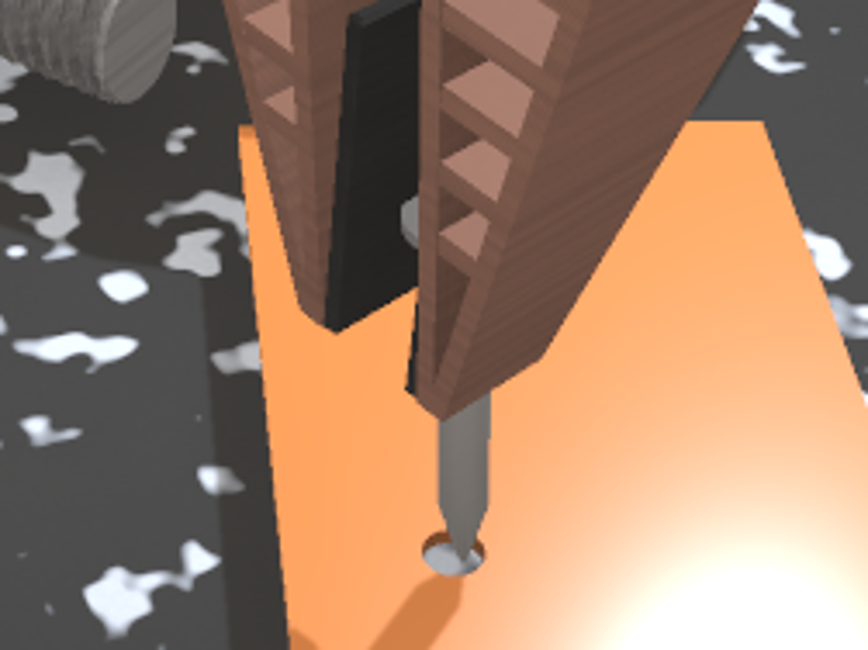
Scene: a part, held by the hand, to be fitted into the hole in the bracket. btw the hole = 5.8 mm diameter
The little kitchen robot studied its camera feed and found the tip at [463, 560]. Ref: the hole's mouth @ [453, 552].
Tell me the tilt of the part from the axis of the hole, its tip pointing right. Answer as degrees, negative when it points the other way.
4
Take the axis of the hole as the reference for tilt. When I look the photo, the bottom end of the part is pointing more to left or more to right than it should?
right
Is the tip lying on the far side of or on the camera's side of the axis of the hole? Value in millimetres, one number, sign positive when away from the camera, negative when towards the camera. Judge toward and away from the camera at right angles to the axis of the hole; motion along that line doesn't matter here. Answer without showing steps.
-1.0
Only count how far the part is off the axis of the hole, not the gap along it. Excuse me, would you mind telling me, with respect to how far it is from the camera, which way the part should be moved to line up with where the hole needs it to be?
Farther from the camera
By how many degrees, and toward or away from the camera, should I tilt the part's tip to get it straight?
4 degrees, away from the camera.
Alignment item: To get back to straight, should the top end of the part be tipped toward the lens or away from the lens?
The top end should be tipped 4° toward the lens.
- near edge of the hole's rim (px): [451, 576]
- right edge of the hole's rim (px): [485, 556]
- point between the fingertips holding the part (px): [420, 334]
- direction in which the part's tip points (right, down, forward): [0.00, 0.67, 0.75]
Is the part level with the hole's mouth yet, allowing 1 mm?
yes
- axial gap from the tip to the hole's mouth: 0.2 mm
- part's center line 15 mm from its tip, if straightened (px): [477, 434]
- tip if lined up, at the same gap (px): [453, 551]
